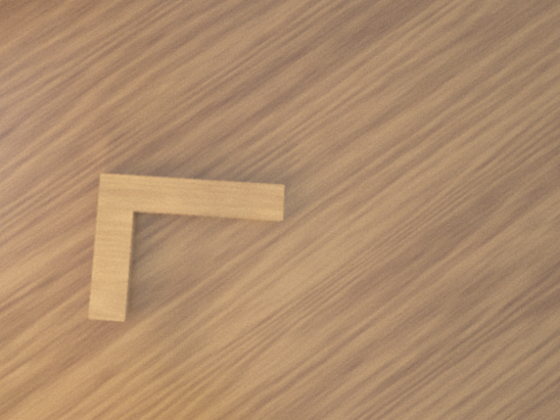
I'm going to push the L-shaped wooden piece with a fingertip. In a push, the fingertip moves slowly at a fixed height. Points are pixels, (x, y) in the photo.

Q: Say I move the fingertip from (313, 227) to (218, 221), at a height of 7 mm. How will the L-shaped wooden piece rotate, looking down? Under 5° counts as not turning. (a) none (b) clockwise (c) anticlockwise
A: a
